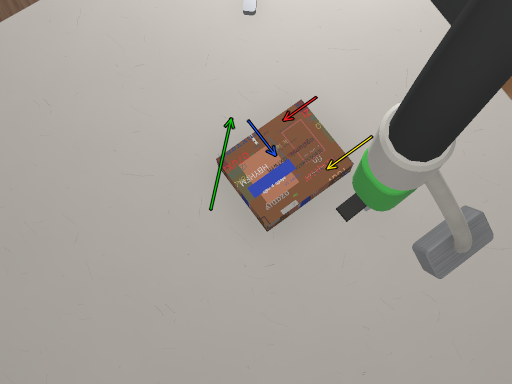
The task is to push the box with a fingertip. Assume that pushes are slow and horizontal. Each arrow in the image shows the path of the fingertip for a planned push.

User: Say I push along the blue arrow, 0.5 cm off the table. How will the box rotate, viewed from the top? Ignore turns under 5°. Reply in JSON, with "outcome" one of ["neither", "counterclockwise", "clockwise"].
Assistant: {"outcome": "neither"}

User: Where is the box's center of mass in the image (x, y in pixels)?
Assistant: (284, 165)
